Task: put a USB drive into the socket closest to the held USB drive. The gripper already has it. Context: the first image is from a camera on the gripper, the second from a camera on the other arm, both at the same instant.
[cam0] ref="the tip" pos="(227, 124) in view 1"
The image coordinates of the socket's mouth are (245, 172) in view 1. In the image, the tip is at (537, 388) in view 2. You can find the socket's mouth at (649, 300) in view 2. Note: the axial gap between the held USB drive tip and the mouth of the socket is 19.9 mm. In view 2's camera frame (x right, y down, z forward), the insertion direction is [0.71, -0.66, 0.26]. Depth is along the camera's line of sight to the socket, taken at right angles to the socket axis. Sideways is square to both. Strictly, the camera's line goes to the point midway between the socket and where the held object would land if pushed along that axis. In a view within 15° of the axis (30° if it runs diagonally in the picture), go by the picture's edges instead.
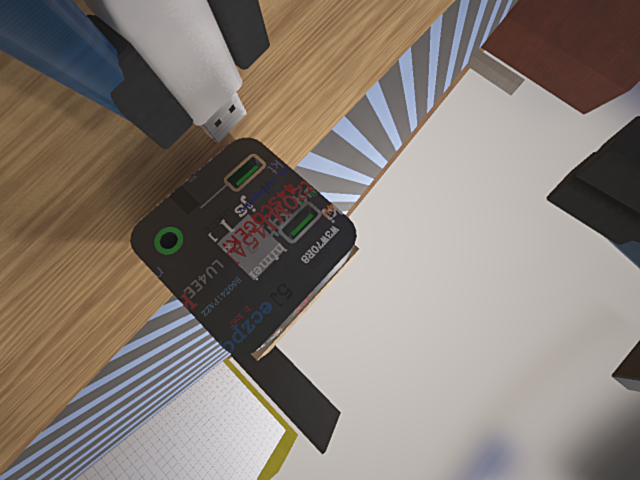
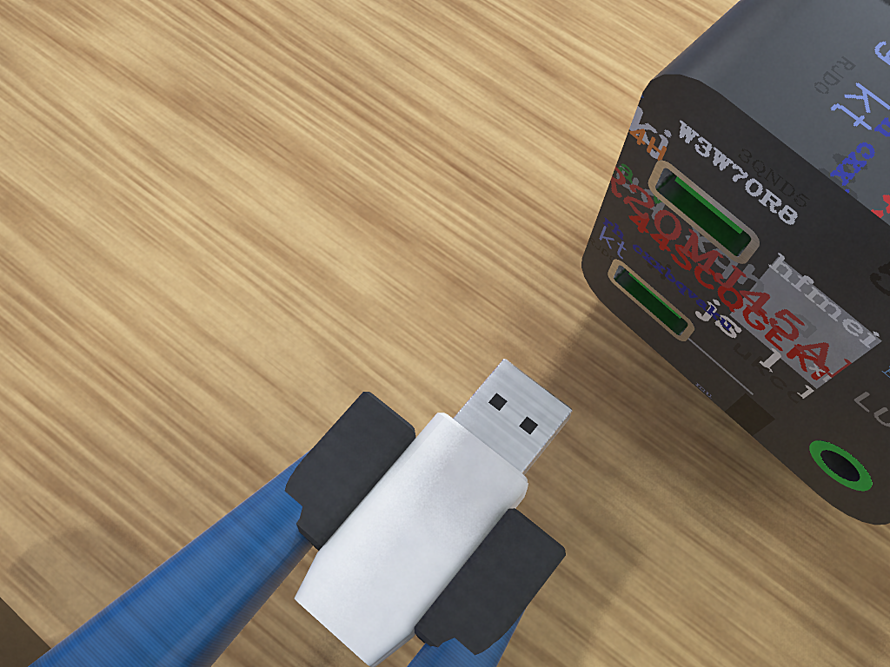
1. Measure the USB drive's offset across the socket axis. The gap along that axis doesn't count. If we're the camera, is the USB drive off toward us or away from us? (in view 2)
away from us
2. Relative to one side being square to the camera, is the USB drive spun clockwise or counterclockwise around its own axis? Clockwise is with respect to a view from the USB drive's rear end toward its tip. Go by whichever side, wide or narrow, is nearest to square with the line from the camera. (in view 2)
Counterclockwise
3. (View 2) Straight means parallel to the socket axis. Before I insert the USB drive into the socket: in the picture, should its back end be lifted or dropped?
Lifted
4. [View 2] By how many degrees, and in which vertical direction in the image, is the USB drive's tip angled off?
5.6° up
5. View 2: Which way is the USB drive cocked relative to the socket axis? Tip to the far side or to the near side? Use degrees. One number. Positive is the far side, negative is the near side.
0.7
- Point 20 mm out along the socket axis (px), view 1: (227, 136)
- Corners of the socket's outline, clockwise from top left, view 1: (226, 179), (253, 155), (263, 165), (236, 189)
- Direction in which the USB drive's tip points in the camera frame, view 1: [0.06, 0.19, 0.98]
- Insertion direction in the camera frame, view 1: [-0.01, 0.26, 0.96]
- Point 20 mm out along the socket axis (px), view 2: (554, 395)
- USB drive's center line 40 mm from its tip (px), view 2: (346, 618)
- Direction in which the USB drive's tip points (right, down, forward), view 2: [0.64, -0.72, 0.28]
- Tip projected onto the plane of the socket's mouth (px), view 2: (630, 296)
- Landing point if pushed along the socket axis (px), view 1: (244, 161)
